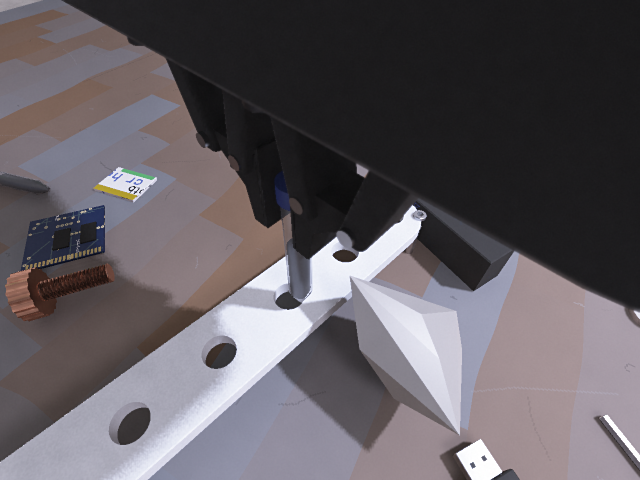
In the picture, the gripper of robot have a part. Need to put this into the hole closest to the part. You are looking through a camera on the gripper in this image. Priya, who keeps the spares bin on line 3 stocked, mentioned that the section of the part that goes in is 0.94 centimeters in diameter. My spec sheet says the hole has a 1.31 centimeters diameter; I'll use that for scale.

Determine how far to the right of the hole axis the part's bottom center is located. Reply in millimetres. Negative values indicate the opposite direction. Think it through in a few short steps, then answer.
Bottom at (301,299), hole at (289,296)
Gap along the axis ≈ 3.4 mm
Pushed straight in, it lands at (301,304)
Its miss has a component of 11.8 px right
Scale that way ≈ 2.38 px/mm
Offset = 11.8 / 2.38 = 5.0 mm
=> +5.0

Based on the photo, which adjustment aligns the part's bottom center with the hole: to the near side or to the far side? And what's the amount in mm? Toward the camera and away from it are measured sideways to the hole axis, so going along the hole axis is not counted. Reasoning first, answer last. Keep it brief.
Bottom at (301,299), hole at (289,296)
Gap along the axis ≈ 3.4 mm
Pushed straight in, it lands at (301,304)
Its miss has a component of 9.1 px to the near side
Scale that way ≈ 2.05 px/mm
Offset = 9.1 / 2.05 = 4.4 mm
=> 4.4 mm to the far side

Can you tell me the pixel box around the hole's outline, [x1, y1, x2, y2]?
[273, 283, 304, 309]

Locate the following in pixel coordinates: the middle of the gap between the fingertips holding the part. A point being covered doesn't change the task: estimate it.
(295,227)

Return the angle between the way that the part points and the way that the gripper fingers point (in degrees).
0

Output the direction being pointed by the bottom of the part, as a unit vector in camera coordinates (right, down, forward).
[-0.01, 0.65, 0.76]

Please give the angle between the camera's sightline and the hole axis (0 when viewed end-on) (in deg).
32

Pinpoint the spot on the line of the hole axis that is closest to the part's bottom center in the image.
(288,291)

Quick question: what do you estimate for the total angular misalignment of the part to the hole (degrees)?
0
